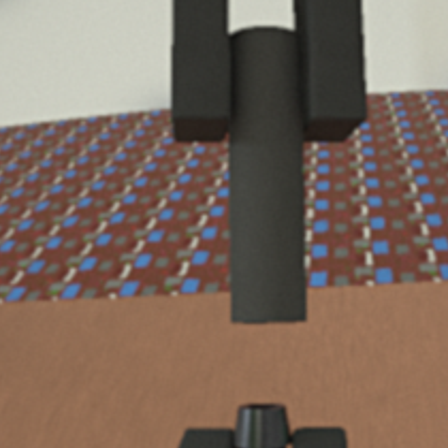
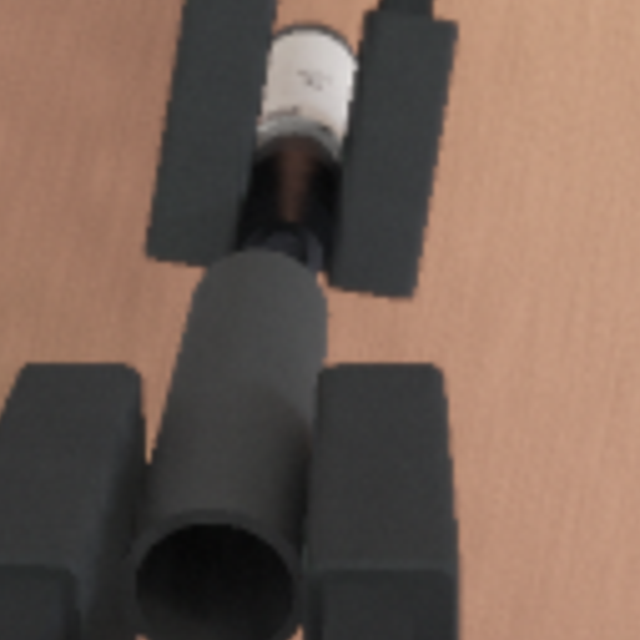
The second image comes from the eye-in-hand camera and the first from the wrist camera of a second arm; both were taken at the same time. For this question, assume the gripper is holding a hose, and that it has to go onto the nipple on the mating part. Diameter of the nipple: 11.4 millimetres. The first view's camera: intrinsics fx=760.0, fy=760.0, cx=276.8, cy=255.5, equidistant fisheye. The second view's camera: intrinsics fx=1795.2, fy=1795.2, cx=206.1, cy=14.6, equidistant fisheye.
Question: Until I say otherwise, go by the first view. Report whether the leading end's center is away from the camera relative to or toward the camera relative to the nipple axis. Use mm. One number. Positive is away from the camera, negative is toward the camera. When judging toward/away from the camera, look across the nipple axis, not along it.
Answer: 0.3

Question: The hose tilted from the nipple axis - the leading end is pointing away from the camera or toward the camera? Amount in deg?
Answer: 0.0 degrees

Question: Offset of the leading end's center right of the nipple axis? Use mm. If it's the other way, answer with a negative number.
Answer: 1.6

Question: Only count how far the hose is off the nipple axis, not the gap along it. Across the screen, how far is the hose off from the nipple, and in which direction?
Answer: 1.6 mm to the right
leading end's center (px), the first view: [269, 322]
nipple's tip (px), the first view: [261, 406]
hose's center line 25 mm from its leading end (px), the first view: [266, 187]
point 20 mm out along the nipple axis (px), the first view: [259, 298]
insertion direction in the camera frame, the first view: [0.02, 1.00, -0.05]
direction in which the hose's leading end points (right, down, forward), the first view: [0.02, 1.00, -0.05]
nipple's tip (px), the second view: [282, 258]
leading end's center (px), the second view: [259, 313]
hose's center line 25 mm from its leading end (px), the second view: [242, 421]
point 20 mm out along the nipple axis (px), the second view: [272, 329]
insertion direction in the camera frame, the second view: [0.09, -0.23, 0.97]
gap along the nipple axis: 15.6 mm
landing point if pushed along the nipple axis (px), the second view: [267, 259]
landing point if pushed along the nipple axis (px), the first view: [270, 405]

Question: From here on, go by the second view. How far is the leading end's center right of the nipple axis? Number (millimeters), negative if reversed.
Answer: -1.6

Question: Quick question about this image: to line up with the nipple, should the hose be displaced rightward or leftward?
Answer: It should be displaced rightward.
